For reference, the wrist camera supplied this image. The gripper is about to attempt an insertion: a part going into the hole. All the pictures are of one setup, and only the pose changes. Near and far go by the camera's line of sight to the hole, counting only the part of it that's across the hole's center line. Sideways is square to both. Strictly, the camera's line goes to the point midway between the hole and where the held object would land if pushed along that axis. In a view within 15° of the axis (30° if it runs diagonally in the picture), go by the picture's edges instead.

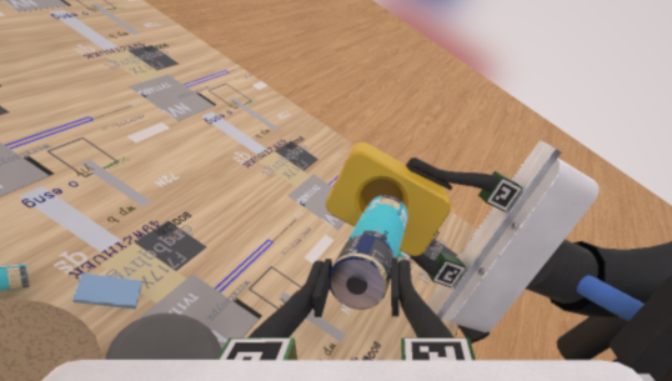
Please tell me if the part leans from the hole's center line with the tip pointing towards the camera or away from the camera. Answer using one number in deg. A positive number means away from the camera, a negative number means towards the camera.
-2
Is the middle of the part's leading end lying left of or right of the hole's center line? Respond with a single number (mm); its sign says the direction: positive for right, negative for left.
3.0
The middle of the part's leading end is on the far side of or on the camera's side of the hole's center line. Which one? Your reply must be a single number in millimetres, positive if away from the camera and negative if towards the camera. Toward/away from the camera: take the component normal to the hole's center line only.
4.3
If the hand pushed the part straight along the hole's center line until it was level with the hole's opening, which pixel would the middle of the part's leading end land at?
(386, 211)
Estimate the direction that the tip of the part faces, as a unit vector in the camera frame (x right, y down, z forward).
[0.17, -0.44, 0.88]

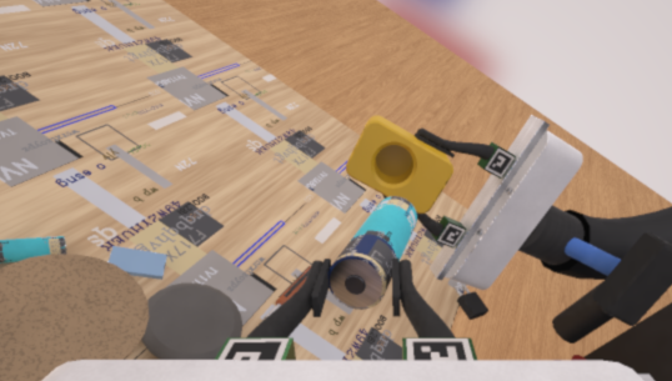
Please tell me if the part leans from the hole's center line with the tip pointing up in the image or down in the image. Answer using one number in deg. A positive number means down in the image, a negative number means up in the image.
-1
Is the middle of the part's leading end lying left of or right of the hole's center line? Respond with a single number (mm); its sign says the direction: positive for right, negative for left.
1.2
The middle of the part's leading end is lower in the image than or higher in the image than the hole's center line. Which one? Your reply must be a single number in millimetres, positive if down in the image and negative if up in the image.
14.0
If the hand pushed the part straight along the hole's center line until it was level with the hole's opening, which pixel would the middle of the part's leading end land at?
(395, 189)
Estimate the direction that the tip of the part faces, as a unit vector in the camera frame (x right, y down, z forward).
[0.25, -0.43, 0.87]

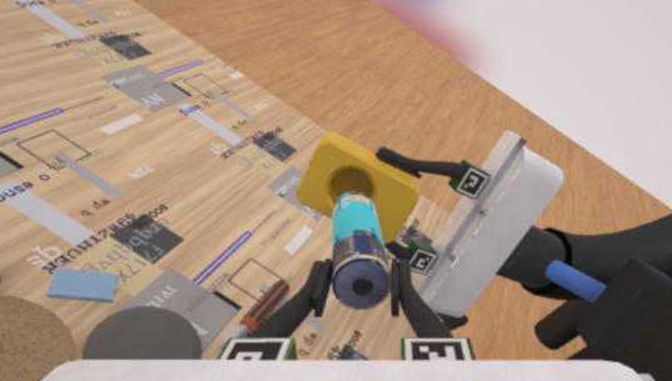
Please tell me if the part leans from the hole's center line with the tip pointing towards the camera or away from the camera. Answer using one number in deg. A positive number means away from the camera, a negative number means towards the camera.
-1
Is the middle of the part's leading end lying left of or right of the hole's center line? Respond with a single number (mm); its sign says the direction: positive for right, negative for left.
3.0
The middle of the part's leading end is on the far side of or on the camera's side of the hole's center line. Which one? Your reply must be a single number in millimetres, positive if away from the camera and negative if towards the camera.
5.9
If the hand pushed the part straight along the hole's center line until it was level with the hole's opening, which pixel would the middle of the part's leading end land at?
(355, 203)
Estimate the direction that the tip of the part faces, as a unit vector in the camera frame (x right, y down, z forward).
[-0.08, -0.47, 0.88]

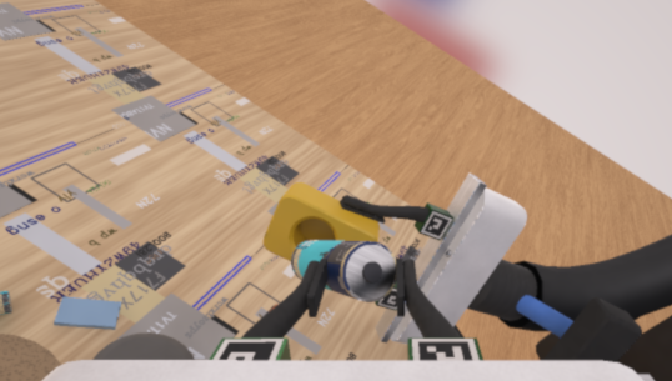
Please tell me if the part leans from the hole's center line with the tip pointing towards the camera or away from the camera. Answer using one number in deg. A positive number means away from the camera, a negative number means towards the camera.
31
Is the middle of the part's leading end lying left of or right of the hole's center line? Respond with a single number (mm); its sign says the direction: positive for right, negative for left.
3.6
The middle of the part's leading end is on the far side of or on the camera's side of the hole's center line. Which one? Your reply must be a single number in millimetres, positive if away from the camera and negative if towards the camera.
0.2
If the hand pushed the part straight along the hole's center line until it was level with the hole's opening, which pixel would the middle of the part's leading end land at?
(319, 242)
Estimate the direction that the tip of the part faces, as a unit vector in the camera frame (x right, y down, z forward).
[-0.42, -0.06, 0.91]

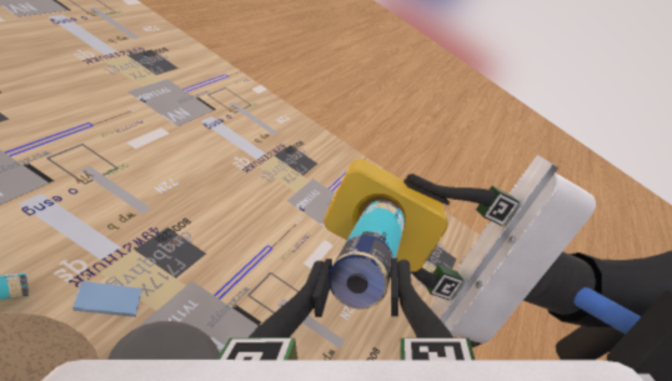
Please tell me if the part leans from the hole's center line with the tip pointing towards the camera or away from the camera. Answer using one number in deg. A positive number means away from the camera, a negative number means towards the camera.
1
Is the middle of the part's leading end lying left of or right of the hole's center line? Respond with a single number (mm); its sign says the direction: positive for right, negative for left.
2.1
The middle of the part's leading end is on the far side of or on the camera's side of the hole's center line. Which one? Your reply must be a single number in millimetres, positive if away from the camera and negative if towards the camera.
-1.1
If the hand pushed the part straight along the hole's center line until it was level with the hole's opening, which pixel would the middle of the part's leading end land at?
(383, 217)
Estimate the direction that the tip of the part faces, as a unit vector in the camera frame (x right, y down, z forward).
[0.15, -0.40, 0.90]

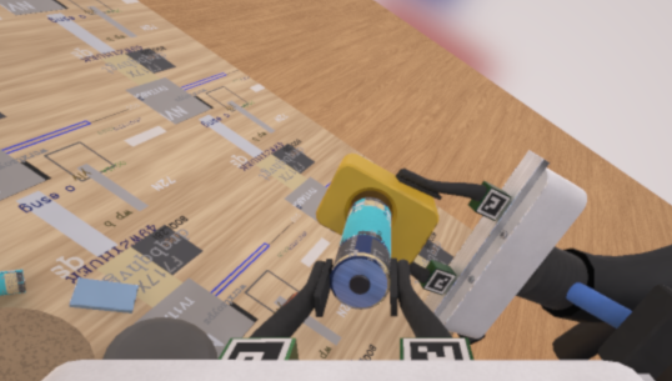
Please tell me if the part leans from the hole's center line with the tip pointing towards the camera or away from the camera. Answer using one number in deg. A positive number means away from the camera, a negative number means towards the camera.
0
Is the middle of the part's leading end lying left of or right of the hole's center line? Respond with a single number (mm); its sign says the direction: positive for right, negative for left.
0.0
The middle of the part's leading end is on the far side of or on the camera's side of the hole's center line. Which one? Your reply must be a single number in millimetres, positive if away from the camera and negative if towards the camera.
0.0
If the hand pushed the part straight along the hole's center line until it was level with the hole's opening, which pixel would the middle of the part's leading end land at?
(370, 213)
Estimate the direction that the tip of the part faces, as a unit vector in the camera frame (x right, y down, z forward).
[0.04, -0.42, 0.90]

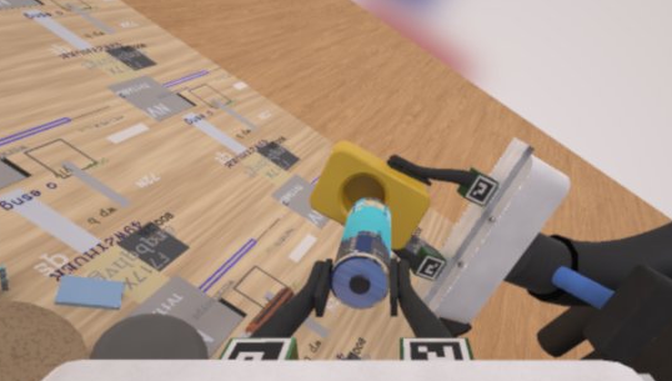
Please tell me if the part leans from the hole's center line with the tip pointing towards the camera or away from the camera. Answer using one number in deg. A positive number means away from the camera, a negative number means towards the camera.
0
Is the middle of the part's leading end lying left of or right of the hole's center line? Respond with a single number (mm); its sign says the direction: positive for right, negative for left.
3.7
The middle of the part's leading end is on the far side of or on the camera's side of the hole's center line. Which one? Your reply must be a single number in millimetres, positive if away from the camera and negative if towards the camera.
5.5
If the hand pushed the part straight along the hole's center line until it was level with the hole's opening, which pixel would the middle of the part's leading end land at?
(370, 209)
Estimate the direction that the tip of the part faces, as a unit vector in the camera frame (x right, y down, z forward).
[0.04, -0.42, 0.90]

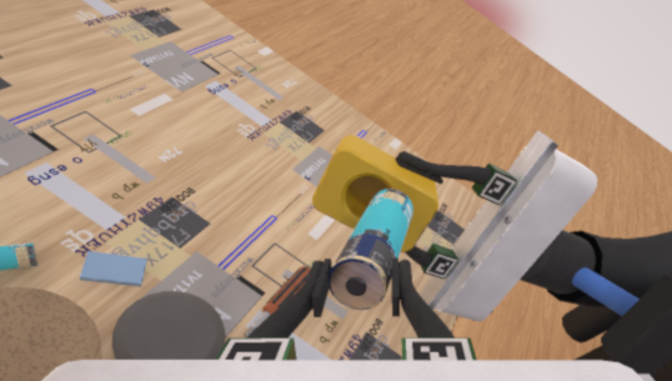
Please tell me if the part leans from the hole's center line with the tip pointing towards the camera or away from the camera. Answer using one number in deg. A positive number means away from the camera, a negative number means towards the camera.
-1
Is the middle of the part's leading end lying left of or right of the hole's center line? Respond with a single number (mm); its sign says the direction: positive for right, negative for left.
12.2
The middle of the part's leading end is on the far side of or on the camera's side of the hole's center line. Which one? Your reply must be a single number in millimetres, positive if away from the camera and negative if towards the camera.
0.6
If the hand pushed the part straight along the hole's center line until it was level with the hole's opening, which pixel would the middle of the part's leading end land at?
(392, 205)
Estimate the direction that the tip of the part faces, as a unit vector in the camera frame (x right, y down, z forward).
[0.21, -0.49, 0.85]
